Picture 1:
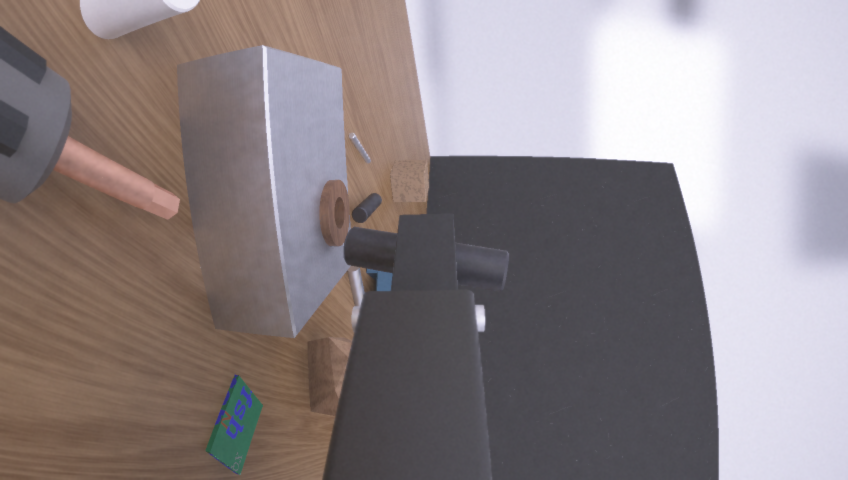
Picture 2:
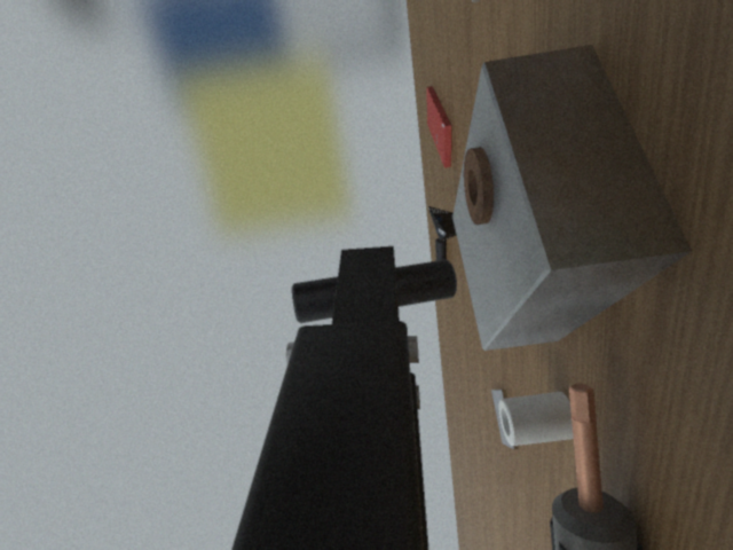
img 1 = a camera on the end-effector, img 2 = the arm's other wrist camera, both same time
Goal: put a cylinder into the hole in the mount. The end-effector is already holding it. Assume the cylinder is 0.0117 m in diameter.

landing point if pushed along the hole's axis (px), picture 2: (496, 271)
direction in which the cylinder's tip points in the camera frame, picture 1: [-0.98, -0.16, 0.16]
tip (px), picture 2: (451, 278)
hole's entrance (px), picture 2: (472, 187)
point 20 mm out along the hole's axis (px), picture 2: (413, 196)

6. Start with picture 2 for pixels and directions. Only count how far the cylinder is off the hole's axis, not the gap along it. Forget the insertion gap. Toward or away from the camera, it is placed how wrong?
Too much toward the camera

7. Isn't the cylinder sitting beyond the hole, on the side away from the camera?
No

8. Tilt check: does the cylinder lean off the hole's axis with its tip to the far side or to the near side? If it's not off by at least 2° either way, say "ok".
far side

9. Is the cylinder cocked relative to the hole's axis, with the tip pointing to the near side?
no
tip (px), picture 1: (349, 245)
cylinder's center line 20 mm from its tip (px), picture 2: (385, 288)
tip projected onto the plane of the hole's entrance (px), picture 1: (308, 245)
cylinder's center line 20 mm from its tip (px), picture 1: (414, 256)
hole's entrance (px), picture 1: (339, 212)
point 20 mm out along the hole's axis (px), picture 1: (391, 212)

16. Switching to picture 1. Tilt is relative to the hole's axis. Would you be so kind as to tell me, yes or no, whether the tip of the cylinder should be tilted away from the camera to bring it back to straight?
No

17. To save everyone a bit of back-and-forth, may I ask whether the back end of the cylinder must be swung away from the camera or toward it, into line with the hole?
Away
